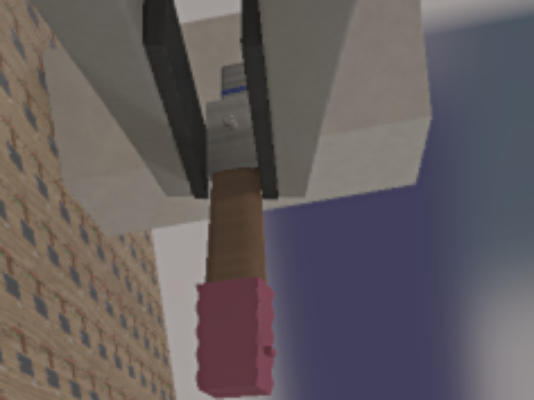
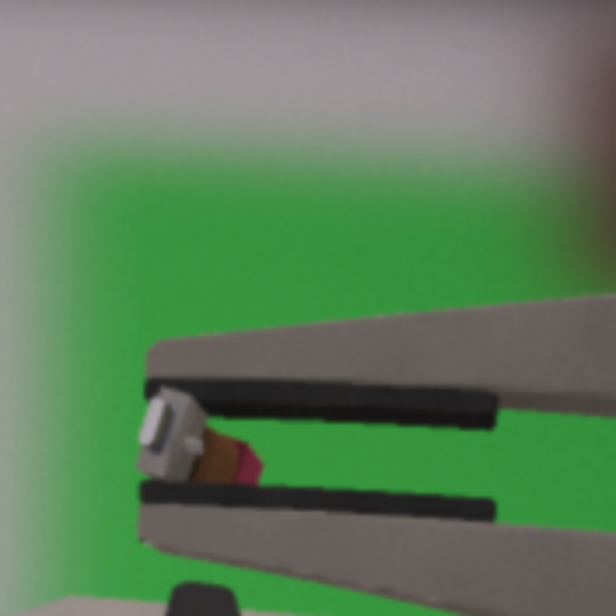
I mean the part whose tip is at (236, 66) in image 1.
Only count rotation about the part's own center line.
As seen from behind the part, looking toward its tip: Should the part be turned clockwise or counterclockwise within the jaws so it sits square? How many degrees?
16 degrees clockwise

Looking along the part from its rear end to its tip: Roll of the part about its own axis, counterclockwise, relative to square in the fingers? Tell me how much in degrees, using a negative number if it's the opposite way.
16
